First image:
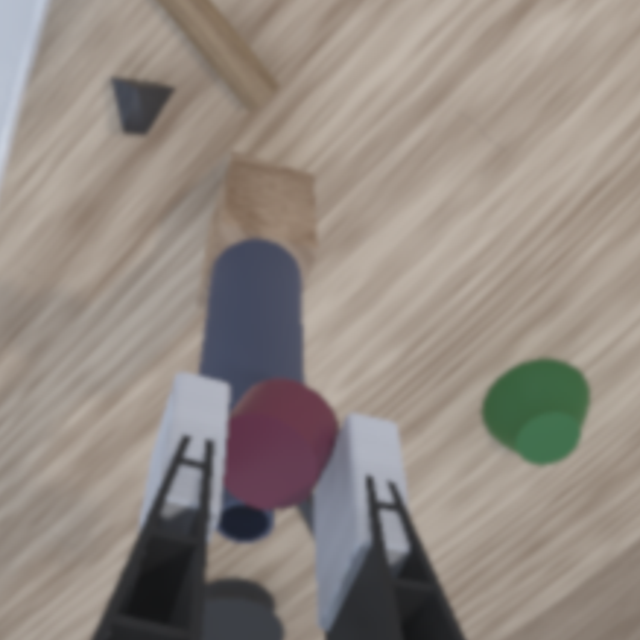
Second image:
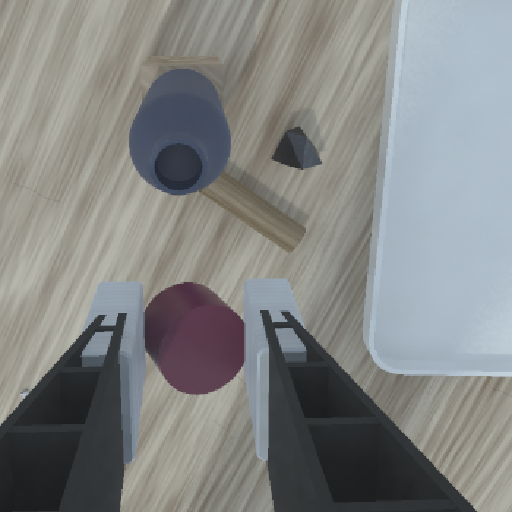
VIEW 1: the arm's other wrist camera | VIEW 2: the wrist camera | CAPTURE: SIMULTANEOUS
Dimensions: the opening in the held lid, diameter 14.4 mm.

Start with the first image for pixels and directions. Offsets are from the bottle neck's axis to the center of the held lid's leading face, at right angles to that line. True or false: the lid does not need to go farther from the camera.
False
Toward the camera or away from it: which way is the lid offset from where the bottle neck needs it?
Toward
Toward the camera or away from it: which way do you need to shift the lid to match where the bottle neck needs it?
Away
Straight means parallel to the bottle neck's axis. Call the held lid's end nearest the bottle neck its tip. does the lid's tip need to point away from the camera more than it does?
no
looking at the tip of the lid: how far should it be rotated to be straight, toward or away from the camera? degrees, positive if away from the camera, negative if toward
-6°
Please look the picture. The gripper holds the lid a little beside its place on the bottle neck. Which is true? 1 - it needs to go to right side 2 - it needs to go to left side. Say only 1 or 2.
2
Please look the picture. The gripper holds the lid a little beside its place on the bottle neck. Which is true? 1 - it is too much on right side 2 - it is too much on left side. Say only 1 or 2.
1
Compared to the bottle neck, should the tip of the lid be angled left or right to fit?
Left.
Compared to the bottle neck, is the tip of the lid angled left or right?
Right.
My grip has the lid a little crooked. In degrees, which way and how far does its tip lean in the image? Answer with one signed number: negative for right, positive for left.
-19°
